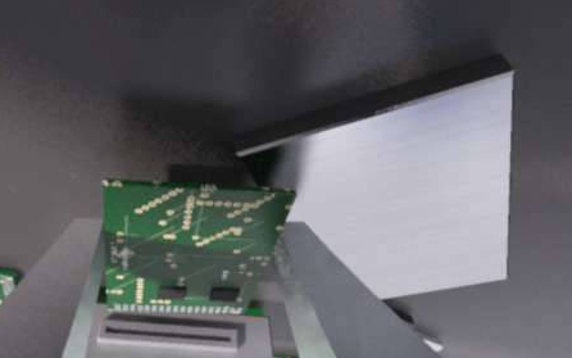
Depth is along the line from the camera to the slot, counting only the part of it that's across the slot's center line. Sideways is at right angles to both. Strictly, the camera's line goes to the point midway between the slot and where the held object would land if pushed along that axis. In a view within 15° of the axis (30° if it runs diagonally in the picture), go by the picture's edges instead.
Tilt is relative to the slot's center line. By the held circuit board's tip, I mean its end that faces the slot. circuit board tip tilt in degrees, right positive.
5
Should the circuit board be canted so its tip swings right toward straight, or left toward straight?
Left
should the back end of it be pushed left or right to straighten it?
right
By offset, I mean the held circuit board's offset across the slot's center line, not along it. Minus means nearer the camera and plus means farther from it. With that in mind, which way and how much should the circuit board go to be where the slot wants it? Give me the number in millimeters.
-1.1 mm
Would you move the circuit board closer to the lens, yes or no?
Yes
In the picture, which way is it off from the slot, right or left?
left
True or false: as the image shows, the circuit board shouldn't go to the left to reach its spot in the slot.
True
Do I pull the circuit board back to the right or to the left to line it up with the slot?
right
